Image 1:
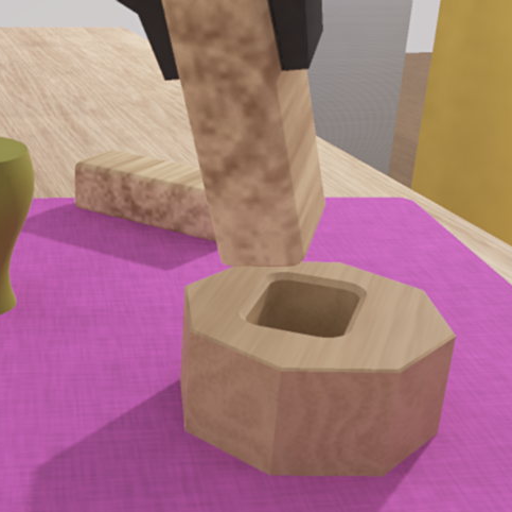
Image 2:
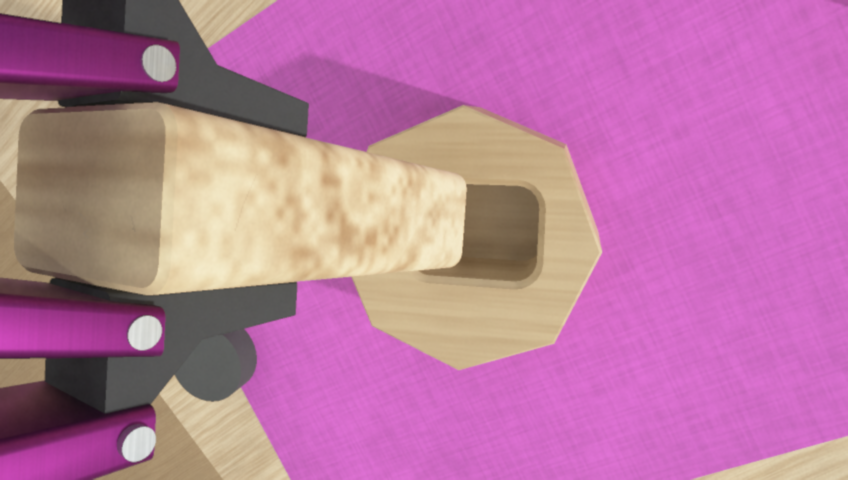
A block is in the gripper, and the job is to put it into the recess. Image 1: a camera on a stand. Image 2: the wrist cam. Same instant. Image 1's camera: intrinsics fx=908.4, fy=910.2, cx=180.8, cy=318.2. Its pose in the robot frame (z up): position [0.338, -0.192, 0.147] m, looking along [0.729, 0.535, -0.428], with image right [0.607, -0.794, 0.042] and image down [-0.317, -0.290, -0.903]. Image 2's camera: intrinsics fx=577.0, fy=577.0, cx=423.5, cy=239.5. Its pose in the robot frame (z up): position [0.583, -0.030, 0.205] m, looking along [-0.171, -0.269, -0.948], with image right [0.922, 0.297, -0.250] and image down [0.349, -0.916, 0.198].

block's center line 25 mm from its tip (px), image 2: [350, 213]

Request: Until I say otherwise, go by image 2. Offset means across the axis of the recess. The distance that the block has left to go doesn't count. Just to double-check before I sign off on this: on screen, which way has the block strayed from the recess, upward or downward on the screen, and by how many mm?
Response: Upward, 9 mm

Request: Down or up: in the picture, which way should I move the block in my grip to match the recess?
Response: down
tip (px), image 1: [274, 233]
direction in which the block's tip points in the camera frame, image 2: [0.48, 0.00, 0.88]
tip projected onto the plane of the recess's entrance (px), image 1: [267, 313]
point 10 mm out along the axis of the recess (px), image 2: [464, 239]
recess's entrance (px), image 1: [304, 302]
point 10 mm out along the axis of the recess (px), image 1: [308, 272]
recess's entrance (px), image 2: [470, 233]

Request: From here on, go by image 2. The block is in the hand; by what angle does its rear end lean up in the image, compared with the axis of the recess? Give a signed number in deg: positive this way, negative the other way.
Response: +10

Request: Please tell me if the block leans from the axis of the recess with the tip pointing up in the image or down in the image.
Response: down
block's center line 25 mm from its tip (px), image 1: [260, 155]
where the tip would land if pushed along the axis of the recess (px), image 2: [429, 204]

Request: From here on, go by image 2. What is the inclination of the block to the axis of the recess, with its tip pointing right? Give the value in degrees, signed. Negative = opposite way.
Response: +14

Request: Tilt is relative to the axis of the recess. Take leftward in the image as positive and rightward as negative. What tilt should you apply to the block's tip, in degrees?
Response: 14°

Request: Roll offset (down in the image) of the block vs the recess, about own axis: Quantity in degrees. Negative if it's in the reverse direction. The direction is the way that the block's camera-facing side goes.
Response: 0
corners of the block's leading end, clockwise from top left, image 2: [358, 174], [465, 177], [459, 264], [353, 253]
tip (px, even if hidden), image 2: [406, 217]
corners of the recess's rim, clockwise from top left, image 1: [274, 271], [363, 286], [340, 338], [240, 319]
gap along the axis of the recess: 25 mm
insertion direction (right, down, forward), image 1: [-0.04, 0.90, 0.43]
